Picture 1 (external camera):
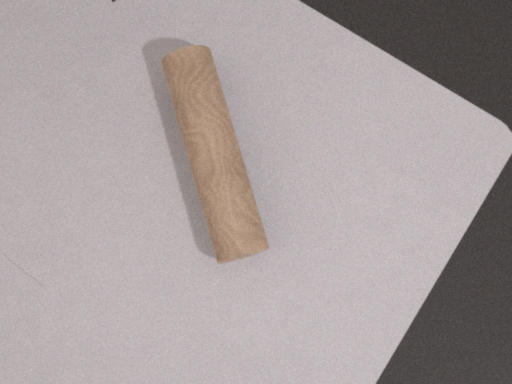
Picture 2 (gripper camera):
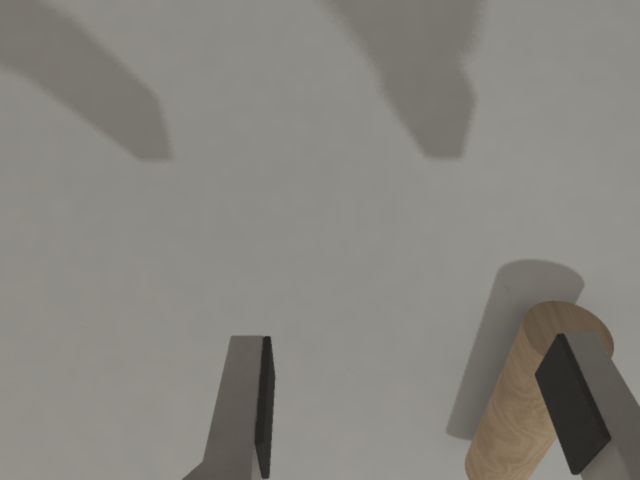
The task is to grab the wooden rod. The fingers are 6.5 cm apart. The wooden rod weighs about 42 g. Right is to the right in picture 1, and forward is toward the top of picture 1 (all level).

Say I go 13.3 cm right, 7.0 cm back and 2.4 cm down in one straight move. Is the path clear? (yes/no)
no
